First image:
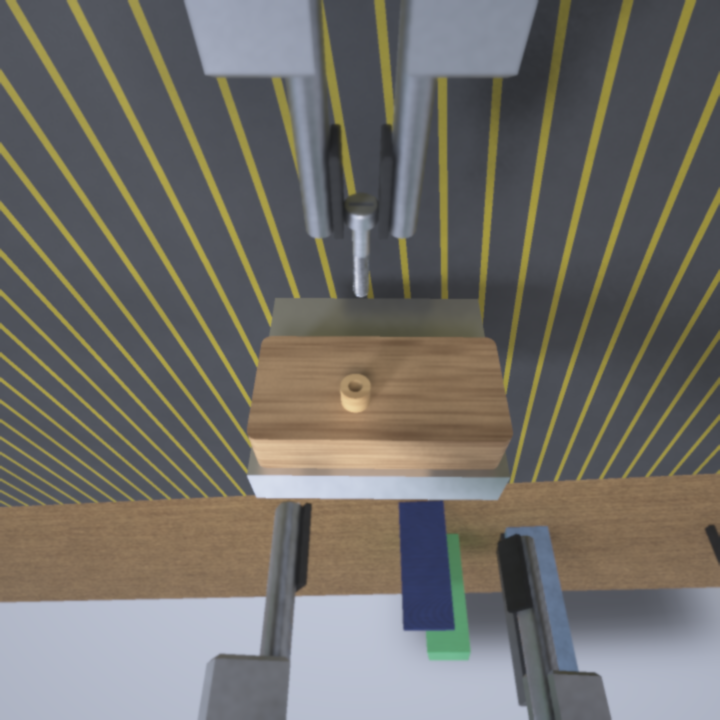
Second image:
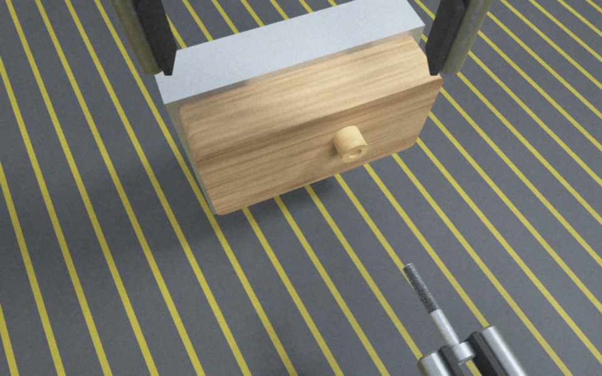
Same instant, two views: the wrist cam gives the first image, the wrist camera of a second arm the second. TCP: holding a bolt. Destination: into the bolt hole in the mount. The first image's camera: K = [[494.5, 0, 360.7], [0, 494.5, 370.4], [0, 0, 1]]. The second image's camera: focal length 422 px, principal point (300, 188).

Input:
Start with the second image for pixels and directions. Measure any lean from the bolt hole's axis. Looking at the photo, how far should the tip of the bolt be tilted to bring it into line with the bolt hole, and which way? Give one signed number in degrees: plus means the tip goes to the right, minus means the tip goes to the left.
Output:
3°

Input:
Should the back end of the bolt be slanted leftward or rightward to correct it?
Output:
It should be slanted leftward.

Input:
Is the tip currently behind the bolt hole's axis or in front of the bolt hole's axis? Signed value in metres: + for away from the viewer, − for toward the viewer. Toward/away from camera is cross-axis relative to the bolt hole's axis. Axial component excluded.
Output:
0.0006

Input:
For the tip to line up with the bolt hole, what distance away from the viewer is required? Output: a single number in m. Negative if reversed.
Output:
-0.0006

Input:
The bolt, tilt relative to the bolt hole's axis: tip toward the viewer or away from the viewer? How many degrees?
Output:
Away, 8°
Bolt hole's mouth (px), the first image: (355, 386)
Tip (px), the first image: (361, 291)
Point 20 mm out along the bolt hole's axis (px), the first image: (354, 347)
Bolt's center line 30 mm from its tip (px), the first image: (361, 204)
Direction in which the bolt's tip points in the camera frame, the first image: [0.00, 0.46, 0.89]
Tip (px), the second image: (407, 266)
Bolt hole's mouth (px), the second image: (355, 153)
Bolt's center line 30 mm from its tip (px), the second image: (464, 361)
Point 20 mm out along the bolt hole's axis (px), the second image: (381, 202)
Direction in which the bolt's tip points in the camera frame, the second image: [-0.37, -0.75, 0.55]
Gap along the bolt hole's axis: 0.0421 m
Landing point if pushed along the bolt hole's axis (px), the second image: (349, 157)
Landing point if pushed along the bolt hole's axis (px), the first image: (361, 382)

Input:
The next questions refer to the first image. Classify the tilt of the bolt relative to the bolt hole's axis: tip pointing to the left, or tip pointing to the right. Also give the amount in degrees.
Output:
0°
